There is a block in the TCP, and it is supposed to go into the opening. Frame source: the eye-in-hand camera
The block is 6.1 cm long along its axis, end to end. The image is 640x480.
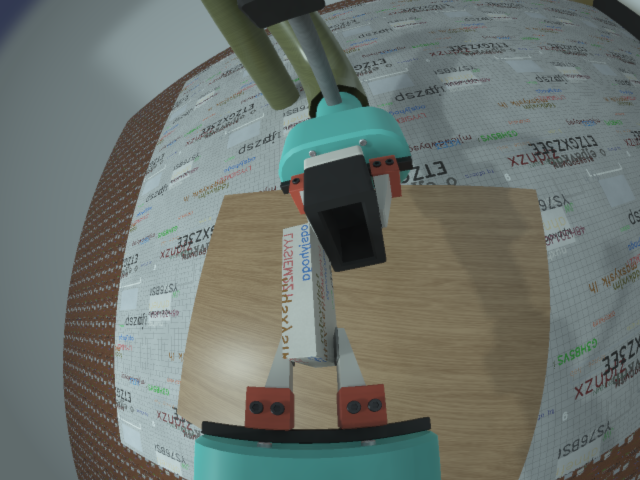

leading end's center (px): [309, 247]
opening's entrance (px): [351, 238]
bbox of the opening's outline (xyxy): [321, 203, 374, 264]
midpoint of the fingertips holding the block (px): [314, 333]
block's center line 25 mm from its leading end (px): [311, 289]
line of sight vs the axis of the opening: 52°
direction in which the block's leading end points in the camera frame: [-0.06, -0.83, 0.56]
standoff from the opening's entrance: 3 mm
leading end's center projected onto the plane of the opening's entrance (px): [309, 242]

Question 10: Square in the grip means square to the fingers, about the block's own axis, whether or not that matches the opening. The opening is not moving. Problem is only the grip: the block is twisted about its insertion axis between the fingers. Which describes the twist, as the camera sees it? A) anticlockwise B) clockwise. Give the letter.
A

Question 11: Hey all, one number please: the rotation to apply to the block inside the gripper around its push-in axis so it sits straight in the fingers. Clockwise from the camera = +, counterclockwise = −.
17°

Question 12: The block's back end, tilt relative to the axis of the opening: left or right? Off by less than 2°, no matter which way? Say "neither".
neither

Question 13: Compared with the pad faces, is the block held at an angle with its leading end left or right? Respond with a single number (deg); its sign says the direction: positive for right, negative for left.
-2

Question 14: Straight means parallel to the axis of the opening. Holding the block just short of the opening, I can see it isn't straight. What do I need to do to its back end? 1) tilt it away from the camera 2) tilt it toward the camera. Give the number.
2

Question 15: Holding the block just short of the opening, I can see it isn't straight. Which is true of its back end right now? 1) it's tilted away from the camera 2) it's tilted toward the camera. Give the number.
1
